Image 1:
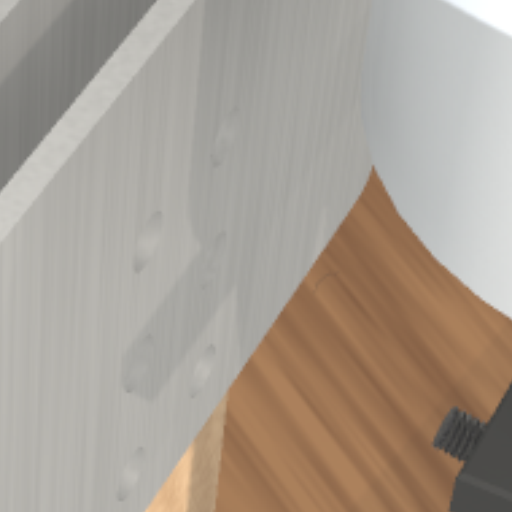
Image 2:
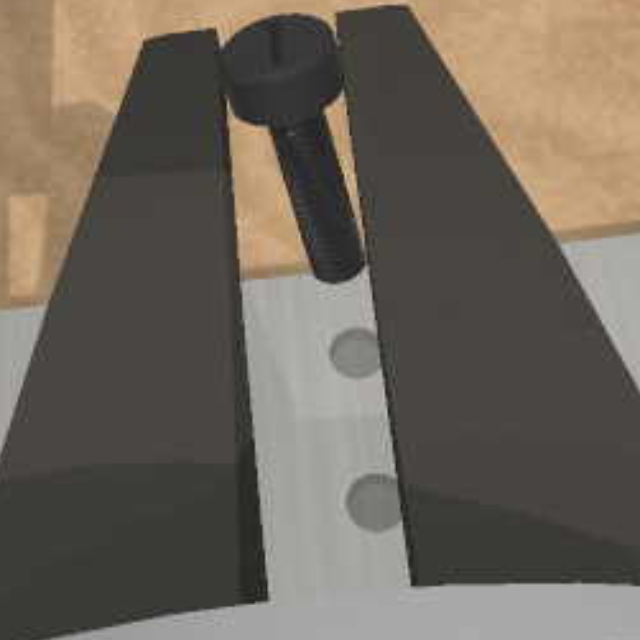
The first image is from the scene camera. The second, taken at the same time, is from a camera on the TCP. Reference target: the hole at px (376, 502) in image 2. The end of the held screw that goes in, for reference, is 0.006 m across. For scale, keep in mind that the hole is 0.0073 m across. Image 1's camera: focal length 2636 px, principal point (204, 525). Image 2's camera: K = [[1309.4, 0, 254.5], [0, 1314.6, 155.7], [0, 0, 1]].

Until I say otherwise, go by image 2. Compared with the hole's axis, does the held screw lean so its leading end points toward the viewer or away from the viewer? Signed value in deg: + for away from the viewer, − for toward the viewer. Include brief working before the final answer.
If it were straight, the held screw would be seen about 32° from end-on
It's seen about 50° from end-on
Its tail end leans 50 - 32 = 18° away from the viewer, so its leading end points toward the viewer
Final answer: -18

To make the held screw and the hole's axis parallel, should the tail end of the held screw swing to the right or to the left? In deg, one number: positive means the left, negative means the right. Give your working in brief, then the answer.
Leading end at (339, 266)
20 mm back along its center line: (293, 111)
If it were straight, that would be at (325, 153)
The difference has a component of 27.5 px to the left
At about 10.56 px/mm, that's 27.5 / 10.56 = 2.6 mm
Its tail end leans asin(2.6 / 20) = 7° that way, so its leading end points to the right
Final answer: -7

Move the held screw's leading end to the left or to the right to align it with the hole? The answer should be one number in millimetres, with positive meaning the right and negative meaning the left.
1.0

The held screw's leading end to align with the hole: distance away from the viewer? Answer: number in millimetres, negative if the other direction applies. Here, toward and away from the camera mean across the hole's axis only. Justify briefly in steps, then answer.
Image 2: leading end at (339, 266), hole at (376, 502)
Image 1: leading end at (443, 426), hole at (213, 259)
Let g be the gap along the axis, d the offset away from image 2's camera, and s the offset to the right in image 2
s ≈ -1.0 mm
In image 2 it looks 24.1 mm out along the axis: 0.37 g + 0.93 d + 0.01 s = 24.1
In image 1 it looks 33.9 mm out along the axis: 0.96 g + 0.19 d - 0.19 s = 33.9
Solving: g = 32.5 mm, d = 13.0 mm
Final answer: -13.0
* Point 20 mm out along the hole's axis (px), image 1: (362, 319)
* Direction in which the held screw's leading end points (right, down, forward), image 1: [-0.88, -0.47, -0.09]
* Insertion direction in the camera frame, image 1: [-0.89, -0.38, 0.24]
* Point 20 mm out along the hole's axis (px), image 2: (368, 430)
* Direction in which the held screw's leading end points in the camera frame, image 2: [0.26, 0.79, 0.56]
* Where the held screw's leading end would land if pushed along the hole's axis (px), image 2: (356, 402)
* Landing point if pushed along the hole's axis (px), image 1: (209, 330)

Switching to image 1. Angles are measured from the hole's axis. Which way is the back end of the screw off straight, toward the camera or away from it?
Away from the camera, by 19°.

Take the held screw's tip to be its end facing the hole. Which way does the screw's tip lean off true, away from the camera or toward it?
Toward

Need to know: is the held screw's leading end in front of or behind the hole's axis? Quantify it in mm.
Behind, 10.3 mm
